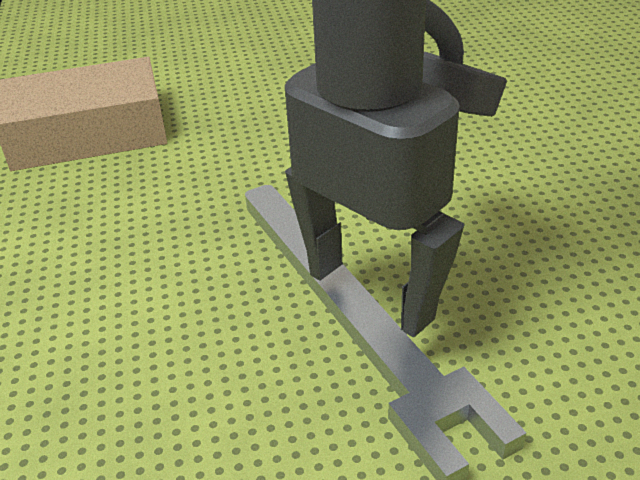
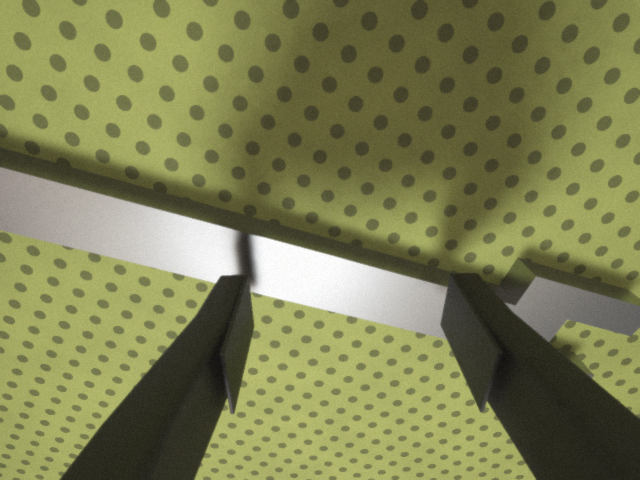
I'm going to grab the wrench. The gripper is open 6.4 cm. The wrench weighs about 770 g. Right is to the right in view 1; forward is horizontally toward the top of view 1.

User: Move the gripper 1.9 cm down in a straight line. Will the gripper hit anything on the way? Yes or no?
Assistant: Yes
